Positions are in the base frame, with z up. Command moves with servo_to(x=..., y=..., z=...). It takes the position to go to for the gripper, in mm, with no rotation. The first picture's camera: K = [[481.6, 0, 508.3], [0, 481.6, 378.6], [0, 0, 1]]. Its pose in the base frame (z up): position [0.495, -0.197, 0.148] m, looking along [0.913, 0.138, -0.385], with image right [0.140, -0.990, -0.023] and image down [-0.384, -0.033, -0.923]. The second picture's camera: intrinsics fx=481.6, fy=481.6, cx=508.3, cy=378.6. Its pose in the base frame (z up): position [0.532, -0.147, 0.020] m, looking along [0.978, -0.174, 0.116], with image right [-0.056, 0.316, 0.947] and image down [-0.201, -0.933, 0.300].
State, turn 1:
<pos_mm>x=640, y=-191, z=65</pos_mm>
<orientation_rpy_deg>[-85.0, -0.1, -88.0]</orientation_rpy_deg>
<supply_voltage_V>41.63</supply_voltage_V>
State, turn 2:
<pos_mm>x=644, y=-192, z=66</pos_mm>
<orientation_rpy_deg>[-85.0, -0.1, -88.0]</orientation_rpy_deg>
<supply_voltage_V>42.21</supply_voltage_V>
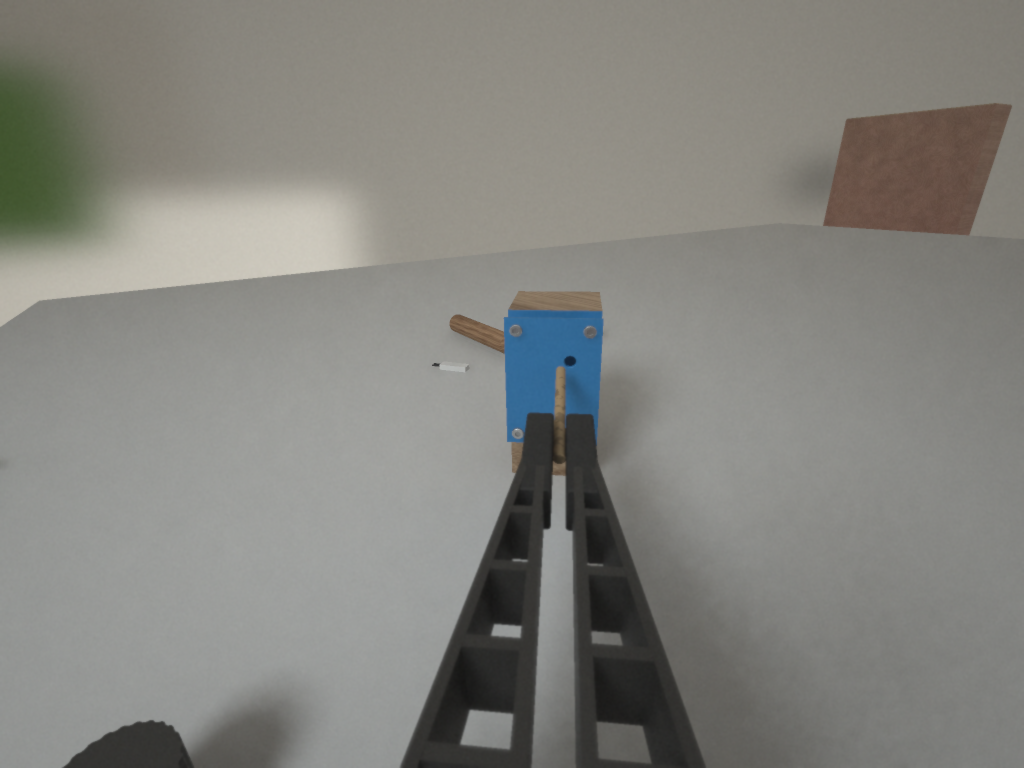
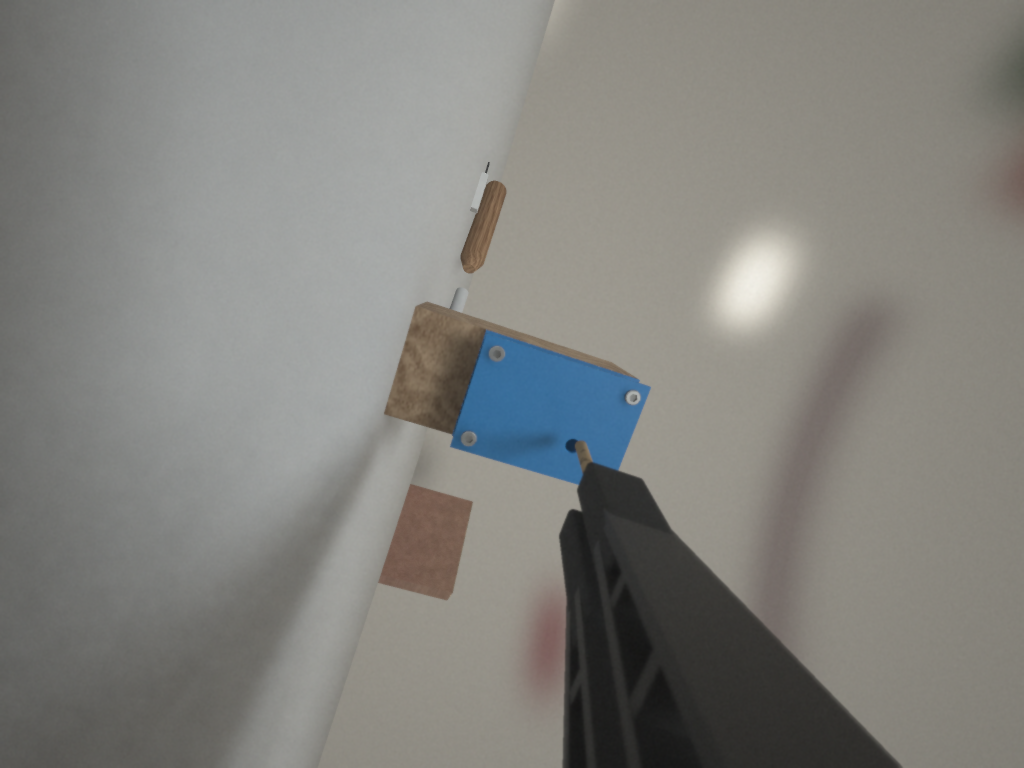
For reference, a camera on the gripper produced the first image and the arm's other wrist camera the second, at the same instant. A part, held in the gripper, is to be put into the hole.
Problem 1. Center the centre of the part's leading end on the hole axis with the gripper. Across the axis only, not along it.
servo_to(x=644, y=-196, z=66)
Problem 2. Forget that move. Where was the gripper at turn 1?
x=640, y=-191, z=65
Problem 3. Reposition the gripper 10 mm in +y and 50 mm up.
servo_to(x=644, y=-182, z=116)
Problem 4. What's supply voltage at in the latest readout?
42.21 V
